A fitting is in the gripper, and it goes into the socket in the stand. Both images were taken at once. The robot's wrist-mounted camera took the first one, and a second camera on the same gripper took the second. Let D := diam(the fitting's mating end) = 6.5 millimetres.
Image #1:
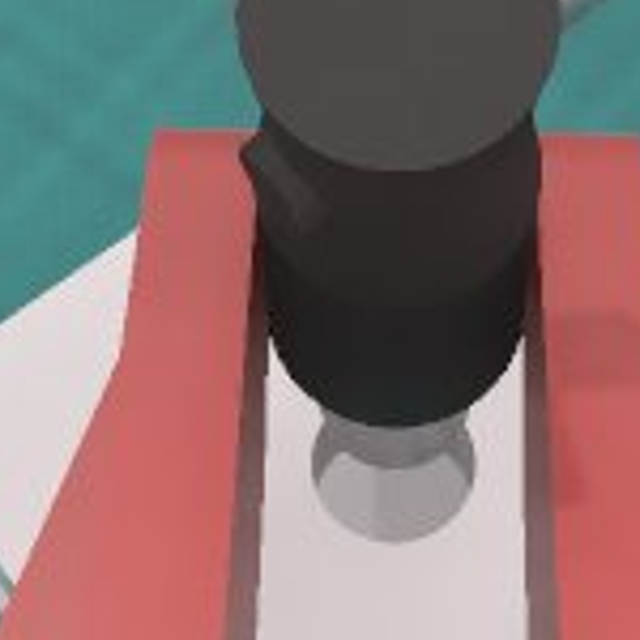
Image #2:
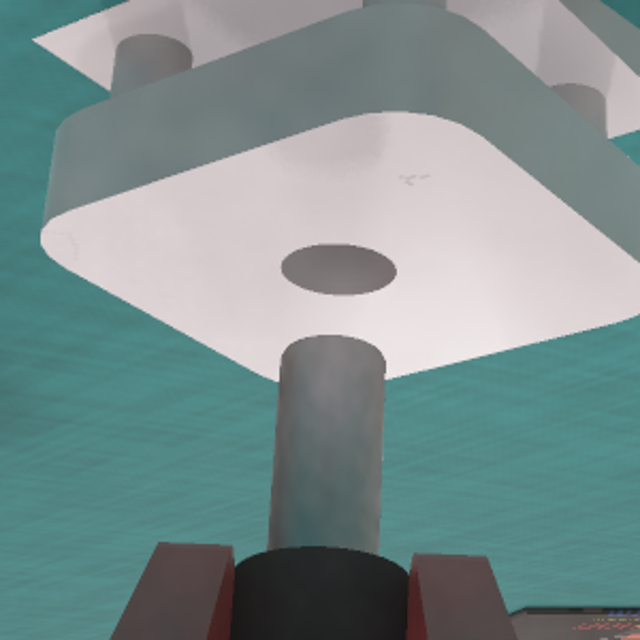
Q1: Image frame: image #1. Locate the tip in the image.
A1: [394, 398]

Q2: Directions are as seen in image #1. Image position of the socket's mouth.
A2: [393, 463]

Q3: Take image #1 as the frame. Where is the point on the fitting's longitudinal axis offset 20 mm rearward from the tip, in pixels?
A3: [396, 255]

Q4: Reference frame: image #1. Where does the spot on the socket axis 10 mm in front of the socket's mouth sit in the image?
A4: [393, 392]

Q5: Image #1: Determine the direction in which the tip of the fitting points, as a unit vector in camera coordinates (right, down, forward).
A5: [0.02, 0.31, 0.95]

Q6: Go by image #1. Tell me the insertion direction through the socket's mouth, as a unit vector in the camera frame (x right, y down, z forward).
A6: [0.02, 0.35, 0.94]

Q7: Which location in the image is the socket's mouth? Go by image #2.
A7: [338, 270]

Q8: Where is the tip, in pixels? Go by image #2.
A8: [333, 357]

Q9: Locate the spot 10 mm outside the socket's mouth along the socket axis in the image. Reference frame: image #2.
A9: [330, 421]

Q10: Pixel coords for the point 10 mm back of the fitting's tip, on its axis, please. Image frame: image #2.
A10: [325, 512]

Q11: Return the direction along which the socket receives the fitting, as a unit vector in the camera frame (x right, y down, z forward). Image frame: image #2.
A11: [0.02, -0.85, 0.52]

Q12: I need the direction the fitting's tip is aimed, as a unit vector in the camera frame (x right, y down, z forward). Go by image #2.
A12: [0.02, -0.83, 0.56]

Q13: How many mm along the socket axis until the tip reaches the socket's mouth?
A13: 5.3 mm

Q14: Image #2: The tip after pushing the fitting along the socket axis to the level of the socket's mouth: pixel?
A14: [337, 279]

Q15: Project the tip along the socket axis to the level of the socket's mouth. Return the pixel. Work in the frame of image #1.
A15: [394, 435]

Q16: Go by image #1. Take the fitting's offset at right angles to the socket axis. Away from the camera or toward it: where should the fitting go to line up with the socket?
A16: Toward it

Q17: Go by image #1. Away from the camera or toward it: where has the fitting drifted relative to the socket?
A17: Away from it

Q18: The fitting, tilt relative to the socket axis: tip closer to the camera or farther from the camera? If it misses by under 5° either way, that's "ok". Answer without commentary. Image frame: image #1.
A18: ok

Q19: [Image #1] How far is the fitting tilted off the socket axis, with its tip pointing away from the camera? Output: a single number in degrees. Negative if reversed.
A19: 3

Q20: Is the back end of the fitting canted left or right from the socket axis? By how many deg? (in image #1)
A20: 0°
